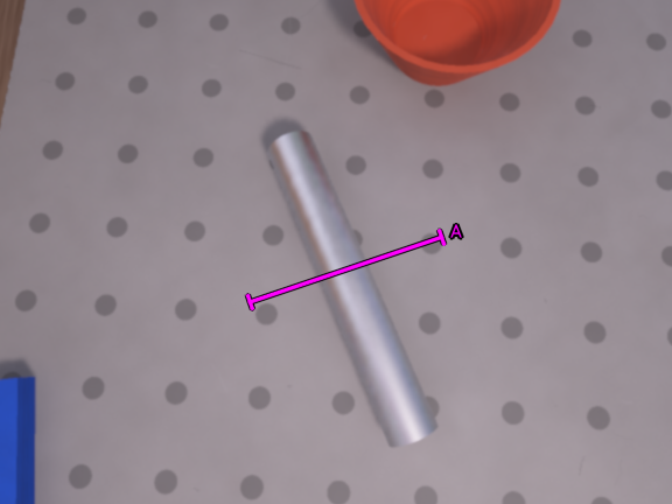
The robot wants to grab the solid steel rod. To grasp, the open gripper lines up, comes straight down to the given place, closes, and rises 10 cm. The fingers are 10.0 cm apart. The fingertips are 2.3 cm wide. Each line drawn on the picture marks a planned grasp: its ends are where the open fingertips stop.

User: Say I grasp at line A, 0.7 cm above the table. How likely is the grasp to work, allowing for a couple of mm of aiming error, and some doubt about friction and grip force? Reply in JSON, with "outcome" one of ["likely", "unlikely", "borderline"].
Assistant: {"outcome": "likely"}
